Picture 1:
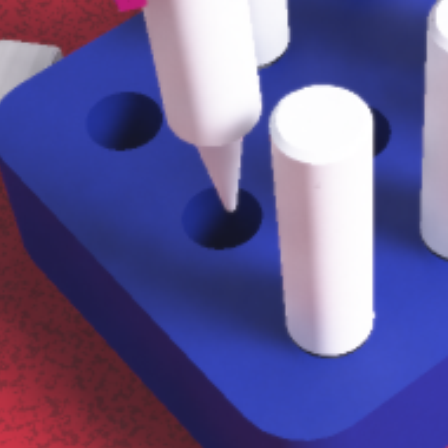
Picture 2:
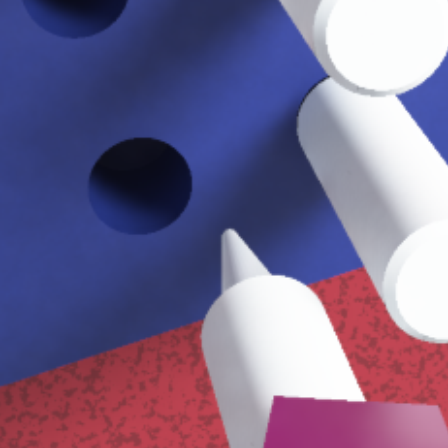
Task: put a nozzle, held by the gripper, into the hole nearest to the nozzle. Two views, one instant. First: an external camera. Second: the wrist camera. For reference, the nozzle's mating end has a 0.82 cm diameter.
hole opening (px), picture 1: (222, 217)
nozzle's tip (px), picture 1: (230, 206)
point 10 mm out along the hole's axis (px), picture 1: (216, 175)
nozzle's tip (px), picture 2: (229, 235)
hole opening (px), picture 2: (140, 186)
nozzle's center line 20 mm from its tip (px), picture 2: (261, 325)
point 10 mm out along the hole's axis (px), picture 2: (148, 220)
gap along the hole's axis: 13 mm
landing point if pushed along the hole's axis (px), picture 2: (213, 190)
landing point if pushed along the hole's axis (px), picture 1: (237, 260)
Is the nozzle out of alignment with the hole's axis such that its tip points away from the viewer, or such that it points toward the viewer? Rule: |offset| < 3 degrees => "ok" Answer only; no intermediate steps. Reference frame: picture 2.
ok
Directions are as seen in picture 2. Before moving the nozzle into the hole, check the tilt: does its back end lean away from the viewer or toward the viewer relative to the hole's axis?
away
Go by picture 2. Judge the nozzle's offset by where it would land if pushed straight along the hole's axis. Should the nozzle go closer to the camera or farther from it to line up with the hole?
Closer
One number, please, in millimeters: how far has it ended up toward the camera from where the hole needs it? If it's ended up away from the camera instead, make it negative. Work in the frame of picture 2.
-3 mm
